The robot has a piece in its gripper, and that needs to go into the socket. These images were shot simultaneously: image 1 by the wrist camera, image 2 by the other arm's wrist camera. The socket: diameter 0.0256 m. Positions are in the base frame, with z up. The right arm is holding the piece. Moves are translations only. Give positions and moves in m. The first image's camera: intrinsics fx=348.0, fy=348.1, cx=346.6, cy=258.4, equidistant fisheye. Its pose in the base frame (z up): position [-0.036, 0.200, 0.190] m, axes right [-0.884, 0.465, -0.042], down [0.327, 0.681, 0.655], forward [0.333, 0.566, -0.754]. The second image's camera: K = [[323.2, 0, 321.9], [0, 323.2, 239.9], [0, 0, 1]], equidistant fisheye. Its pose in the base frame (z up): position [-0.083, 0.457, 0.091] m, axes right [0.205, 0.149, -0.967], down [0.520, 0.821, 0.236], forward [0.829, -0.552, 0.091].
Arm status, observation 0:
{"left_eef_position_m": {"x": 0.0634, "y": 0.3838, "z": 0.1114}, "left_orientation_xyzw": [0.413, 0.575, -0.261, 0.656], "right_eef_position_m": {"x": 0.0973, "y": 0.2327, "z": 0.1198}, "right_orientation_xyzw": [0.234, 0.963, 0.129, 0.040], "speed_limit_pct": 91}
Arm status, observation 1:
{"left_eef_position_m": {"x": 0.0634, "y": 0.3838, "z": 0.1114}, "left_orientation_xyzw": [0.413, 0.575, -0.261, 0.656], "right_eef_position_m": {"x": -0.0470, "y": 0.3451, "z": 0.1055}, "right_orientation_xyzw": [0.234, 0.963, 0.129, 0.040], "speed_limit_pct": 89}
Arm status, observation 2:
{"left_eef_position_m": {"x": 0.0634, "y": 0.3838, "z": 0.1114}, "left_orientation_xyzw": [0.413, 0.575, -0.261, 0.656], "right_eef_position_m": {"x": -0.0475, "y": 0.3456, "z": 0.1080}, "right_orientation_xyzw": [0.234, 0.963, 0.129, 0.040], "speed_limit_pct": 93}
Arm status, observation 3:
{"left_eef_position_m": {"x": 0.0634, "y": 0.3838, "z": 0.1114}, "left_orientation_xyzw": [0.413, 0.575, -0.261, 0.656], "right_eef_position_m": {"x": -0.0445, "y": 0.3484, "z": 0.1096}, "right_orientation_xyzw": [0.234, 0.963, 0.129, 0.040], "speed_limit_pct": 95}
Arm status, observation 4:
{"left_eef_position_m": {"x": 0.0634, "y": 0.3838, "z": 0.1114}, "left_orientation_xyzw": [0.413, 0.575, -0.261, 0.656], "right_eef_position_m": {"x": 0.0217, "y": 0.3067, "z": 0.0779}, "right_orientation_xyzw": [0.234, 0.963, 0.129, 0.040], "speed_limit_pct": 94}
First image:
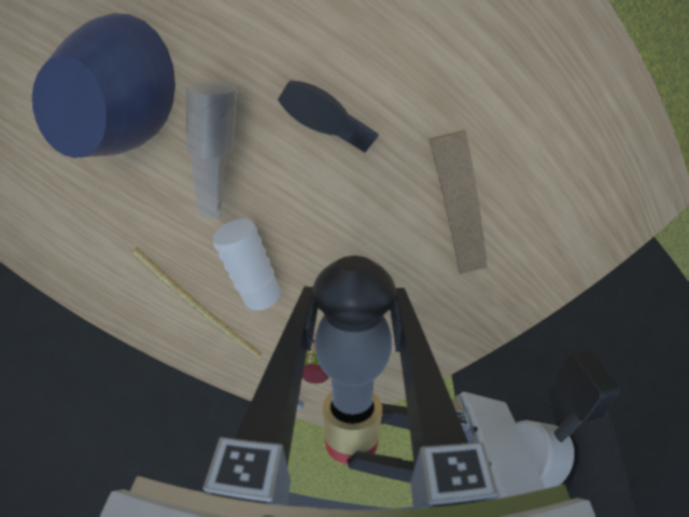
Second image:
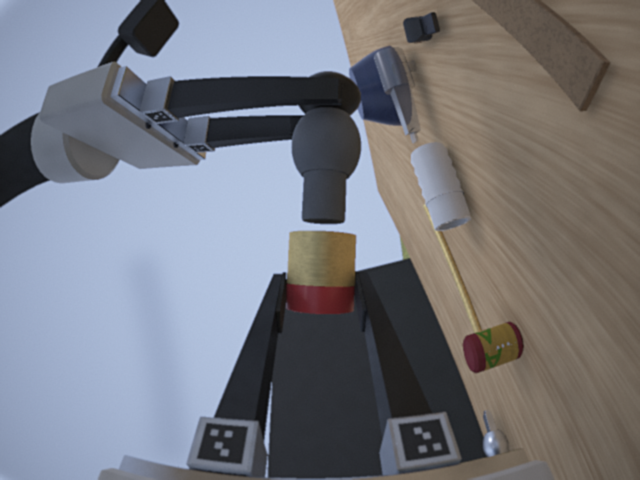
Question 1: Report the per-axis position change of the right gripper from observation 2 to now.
{"x": 0.0692, "y": -0.0389, "z": -0.0301}

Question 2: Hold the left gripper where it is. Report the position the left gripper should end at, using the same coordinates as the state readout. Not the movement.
{"x": 0.0634, "y": 0.3838, "z": 0.1114}

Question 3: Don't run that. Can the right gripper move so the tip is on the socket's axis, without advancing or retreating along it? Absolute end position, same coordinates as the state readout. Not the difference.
{"x": 0.0217, "y": 0.3067, "z": 0.0779}
